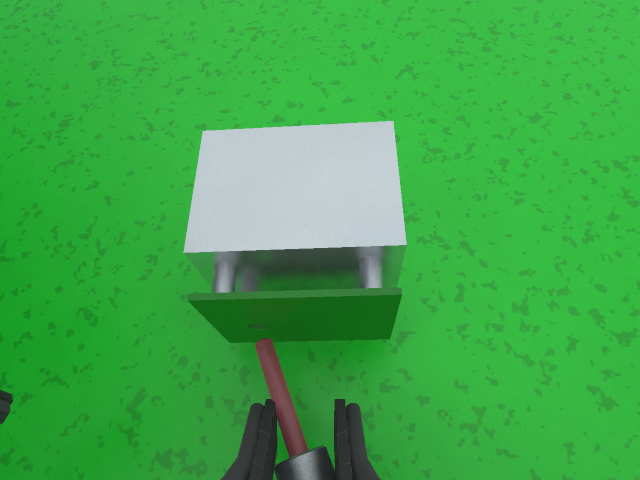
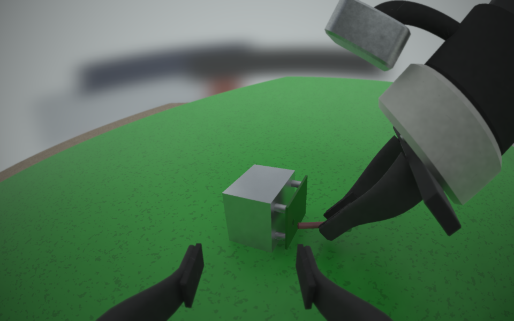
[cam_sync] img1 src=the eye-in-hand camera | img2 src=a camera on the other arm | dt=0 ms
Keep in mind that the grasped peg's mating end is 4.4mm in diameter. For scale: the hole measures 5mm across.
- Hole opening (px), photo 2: (293, 223)
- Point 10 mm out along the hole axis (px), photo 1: (255, 369)

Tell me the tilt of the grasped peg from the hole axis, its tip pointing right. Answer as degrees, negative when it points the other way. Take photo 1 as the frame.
-20.3

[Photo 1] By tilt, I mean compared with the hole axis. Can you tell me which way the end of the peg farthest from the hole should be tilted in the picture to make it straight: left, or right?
Left
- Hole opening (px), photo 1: (258, 326)

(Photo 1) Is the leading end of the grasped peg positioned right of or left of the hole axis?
Right

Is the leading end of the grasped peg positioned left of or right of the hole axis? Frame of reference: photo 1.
Right
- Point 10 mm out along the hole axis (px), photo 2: (307, 226)
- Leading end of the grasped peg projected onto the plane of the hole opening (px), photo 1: (263, 329)
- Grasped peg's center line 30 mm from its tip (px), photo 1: (304, 471)
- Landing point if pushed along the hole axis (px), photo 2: (293, 224)

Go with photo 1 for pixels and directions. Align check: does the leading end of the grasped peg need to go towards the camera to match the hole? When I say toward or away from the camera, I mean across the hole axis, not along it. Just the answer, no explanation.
Yes
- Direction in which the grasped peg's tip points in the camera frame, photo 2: [-0.99, 0.03, 0.10]
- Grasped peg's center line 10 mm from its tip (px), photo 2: (312, 225)

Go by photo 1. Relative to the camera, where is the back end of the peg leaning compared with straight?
Toward the camera

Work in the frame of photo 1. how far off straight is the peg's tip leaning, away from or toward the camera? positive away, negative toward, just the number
+5.2°
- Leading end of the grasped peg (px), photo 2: (297, 225)
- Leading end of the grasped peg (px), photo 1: (262, 340)
